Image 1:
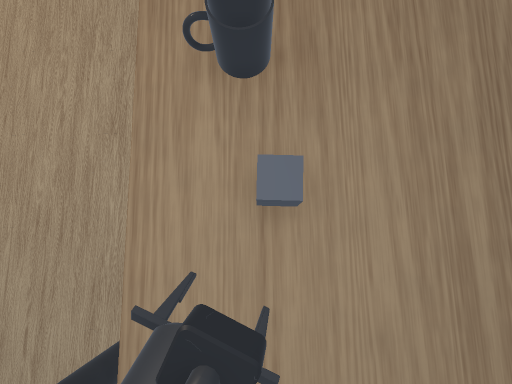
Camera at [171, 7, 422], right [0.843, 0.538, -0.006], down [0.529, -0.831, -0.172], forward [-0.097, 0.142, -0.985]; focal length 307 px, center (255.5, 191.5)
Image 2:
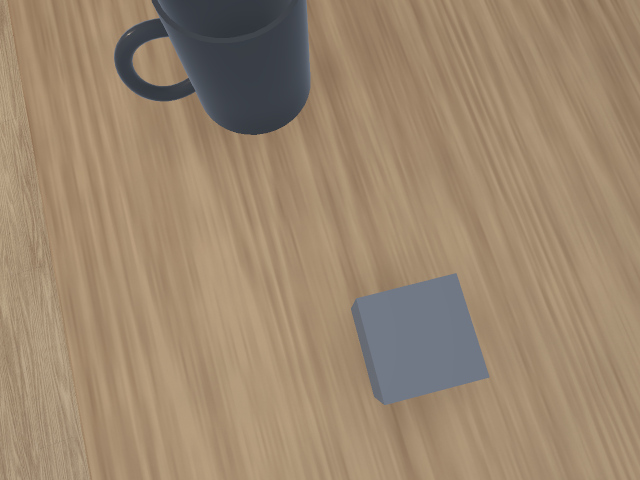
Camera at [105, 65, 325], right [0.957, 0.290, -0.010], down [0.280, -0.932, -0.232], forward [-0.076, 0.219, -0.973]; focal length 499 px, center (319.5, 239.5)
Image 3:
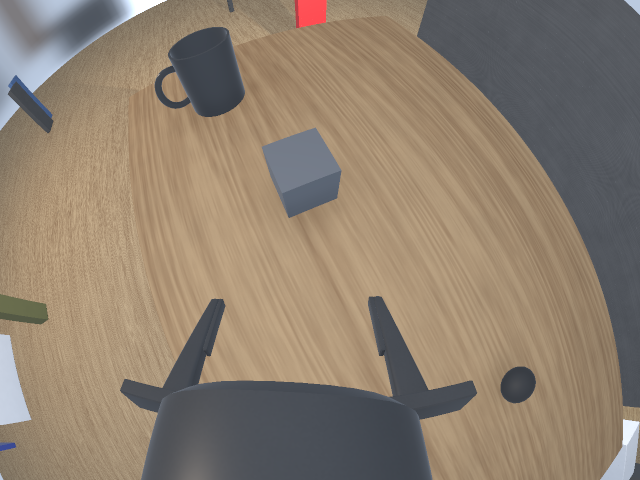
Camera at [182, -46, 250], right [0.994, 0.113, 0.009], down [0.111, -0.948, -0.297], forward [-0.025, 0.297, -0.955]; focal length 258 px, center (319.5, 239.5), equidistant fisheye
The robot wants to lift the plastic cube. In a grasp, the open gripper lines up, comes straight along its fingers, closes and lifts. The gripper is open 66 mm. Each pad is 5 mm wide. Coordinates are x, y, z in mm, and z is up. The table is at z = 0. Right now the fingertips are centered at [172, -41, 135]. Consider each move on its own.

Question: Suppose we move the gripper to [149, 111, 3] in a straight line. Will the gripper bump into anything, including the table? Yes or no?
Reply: Yes

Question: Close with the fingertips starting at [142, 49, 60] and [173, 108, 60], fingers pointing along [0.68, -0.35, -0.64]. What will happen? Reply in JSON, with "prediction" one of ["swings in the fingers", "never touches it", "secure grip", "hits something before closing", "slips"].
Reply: {"prediction": "never touches it"}

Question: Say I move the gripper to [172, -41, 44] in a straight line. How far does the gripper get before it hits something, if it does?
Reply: All the way

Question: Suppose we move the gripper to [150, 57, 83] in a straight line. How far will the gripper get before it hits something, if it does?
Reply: All the way

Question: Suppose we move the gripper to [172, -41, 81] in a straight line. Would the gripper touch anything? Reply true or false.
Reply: false
